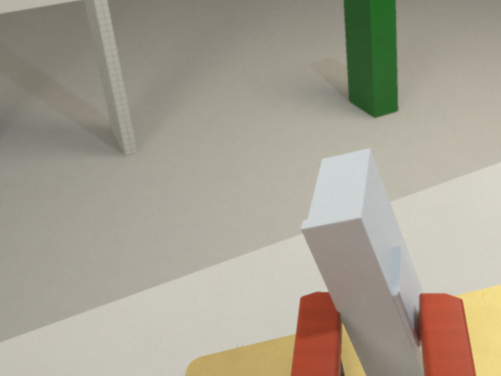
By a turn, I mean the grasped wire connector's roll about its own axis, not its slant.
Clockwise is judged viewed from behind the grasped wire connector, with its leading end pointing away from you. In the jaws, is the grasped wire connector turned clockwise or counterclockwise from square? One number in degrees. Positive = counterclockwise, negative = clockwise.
17

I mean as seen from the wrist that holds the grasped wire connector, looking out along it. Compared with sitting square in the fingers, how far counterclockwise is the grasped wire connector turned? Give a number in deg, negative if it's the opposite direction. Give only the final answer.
17

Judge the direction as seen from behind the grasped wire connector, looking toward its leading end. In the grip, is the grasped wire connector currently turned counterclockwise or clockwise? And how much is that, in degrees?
17° counterclockwise

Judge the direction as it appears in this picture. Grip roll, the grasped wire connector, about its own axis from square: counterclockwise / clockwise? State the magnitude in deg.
17° counterclockwise
